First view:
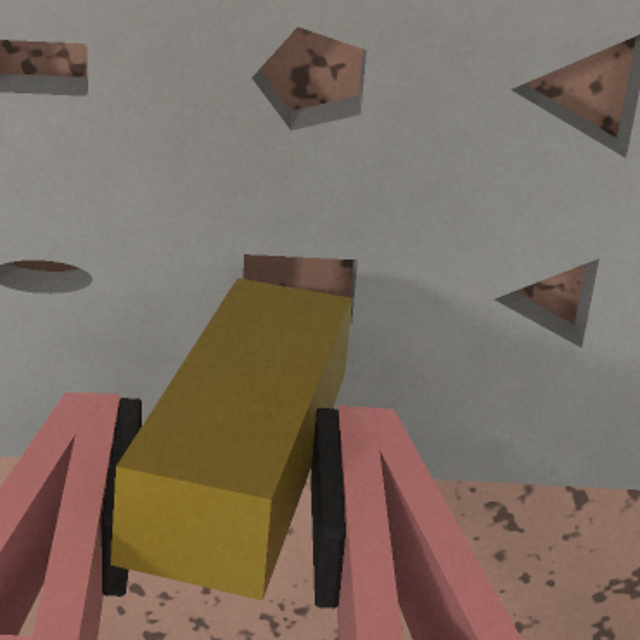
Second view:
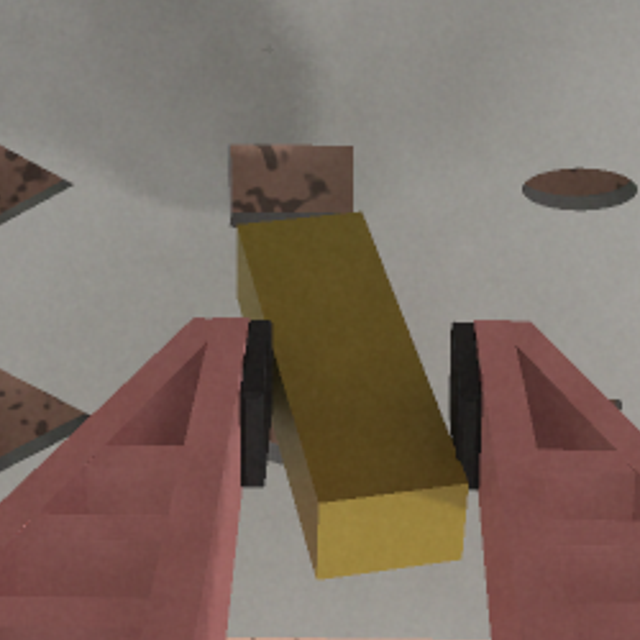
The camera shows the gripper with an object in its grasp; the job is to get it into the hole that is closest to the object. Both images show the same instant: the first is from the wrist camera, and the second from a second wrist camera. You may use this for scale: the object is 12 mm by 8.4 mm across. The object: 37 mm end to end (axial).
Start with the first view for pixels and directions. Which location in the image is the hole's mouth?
(298, 289)

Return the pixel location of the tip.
(291, 325)

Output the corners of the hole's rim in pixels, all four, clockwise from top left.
(244, 254), (357, 259), (351, 324), (241, 318)

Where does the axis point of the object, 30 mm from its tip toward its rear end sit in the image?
(214, 481)

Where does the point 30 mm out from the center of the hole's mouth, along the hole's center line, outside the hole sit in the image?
(304, 499)

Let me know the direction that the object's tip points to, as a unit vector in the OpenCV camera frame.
[0.26, -0.19, 0.95]

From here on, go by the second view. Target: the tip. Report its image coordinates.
(298, 253)

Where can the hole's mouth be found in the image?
(291, 186)

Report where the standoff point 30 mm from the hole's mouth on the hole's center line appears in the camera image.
(277, 314)

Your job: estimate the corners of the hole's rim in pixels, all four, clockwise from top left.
(227, 144), (353, 145), (353, 228), (229, 227)

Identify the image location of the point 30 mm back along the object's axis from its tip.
(371, 469)

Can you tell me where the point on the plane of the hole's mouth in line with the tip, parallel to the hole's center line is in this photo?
(302, 214)

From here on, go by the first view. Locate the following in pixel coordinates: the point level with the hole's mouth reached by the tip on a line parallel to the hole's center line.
(289, 267)

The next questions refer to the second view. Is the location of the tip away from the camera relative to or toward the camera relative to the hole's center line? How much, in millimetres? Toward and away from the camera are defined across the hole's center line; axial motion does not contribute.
Away, 2.9 mm

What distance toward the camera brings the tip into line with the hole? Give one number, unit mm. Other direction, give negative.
2.9

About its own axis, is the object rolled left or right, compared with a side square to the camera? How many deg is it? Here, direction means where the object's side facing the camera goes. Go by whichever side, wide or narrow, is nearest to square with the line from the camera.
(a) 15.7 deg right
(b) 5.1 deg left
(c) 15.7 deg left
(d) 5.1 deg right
a

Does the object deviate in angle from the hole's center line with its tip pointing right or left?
Left

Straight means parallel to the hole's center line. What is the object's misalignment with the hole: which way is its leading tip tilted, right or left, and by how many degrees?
Left, 14.5 degrees

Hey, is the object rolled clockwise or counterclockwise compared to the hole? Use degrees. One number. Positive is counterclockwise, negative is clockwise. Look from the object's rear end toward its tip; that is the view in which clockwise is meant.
0.0

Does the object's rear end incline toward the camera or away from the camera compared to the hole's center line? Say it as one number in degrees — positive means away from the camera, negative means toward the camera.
12.5

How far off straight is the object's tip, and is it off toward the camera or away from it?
12.5°, toward the camera
